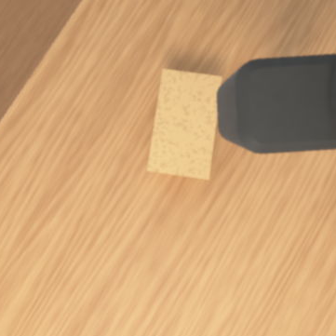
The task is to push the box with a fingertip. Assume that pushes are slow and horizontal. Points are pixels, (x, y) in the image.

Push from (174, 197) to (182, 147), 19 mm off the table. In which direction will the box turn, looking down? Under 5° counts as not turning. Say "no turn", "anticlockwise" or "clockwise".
no turn

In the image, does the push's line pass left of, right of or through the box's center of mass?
Through it

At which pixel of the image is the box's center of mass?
(185, 125)
